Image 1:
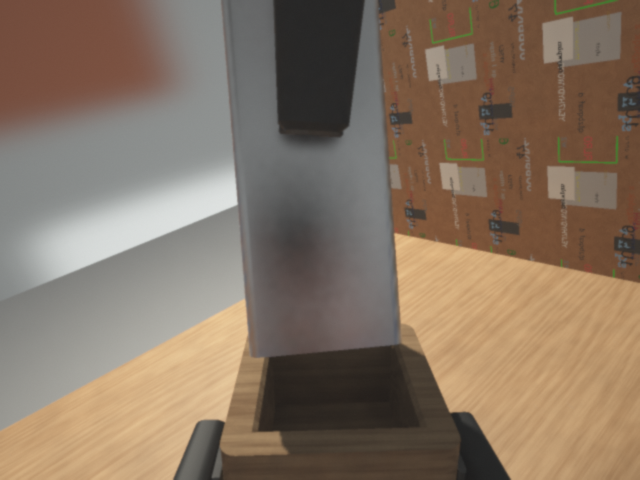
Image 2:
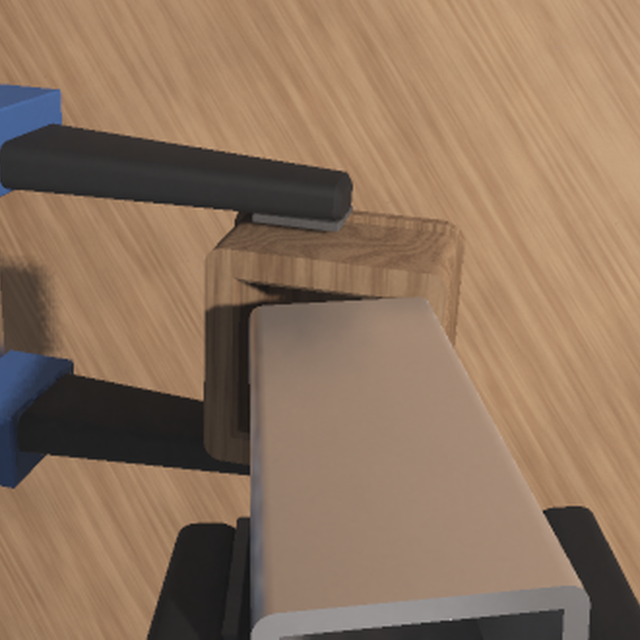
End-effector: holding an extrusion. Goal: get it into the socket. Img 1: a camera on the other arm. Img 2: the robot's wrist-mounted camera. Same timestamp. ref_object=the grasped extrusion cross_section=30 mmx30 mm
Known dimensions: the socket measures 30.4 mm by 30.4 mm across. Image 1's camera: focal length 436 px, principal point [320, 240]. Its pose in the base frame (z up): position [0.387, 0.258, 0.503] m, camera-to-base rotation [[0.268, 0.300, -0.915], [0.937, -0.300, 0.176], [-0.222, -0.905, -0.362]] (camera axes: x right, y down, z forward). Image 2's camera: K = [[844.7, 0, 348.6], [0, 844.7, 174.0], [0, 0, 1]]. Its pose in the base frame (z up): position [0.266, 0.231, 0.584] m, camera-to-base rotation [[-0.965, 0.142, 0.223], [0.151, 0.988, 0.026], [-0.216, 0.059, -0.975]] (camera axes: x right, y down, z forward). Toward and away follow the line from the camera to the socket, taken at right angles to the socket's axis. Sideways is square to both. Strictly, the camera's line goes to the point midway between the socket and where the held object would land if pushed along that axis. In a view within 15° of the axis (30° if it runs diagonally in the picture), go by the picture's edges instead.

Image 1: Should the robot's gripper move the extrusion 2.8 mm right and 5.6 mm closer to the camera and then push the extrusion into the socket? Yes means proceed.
No. Swing the extrusion's back end 4° right and 17° closer to the camera, pivoting on its tip. Turn it 4° clockwise, as seen from its back end. Then make that move, and push it straight in.
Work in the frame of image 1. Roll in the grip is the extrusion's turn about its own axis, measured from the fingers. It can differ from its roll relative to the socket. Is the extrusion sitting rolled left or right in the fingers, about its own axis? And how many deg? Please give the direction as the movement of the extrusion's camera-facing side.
left, 1°
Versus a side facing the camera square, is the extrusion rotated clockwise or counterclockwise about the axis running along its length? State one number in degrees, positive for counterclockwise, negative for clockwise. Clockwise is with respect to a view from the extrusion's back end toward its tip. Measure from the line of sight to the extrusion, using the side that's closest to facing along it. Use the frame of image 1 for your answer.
3
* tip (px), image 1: [321, 332]
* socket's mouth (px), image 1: [334, 375]
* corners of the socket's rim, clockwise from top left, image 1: [271, 339], [392, 336], [421, 423], [257, 428]
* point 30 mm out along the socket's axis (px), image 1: [334, 246]
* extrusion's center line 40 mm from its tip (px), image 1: [308, 154]
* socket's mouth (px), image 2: [318, 372]
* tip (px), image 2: [342, 384]
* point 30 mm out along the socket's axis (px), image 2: [272, 474]
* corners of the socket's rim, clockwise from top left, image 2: [238, 283], [409, 305], [397, 459], [235, 434]
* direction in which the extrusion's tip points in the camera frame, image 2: [-0.12, -0.23, 0.97]
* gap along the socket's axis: 7.3 mm
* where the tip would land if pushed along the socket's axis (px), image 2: [350, 363]
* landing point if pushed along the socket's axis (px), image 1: [322, 360]
